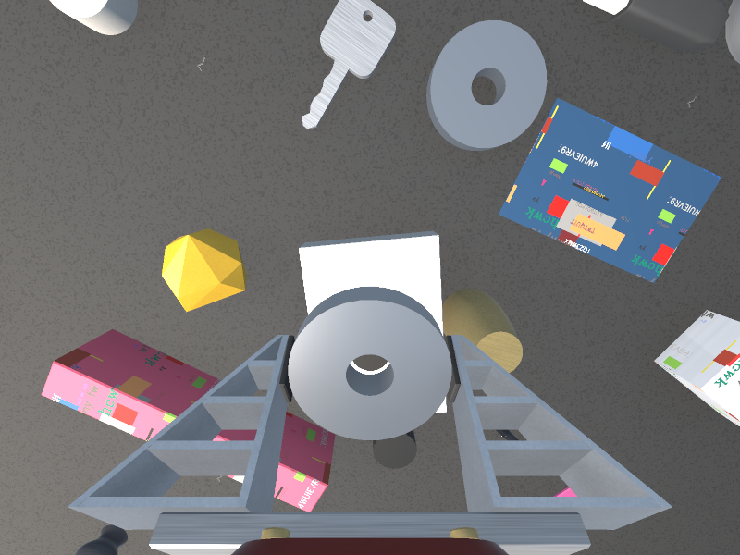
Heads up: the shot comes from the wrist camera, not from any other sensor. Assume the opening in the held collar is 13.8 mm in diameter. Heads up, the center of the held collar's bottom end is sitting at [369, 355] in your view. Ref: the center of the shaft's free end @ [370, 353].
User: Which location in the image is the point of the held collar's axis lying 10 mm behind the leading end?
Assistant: [369, 374]
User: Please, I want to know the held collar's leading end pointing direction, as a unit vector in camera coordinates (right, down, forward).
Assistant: [0.00, -0.32, 0.95]
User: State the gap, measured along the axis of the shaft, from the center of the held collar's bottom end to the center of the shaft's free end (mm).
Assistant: 2.1
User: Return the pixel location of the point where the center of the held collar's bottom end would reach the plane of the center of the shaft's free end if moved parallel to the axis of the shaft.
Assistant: [369, 352]
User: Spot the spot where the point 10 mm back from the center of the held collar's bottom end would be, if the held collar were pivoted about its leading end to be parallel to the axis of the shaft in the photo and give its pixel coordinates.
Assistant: [369, 371]
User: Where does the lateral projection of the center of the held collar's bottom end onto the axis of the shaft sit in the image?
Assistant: [370, 356]
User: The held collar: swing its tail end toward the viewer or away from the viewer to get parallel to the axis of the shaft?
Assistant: toward
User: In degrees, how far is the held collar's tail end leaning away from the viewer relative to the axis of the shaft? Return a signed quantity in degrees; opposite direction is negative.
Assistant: 4.8
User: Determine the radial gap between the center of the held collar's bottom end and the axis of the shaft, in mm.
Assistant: 0.3
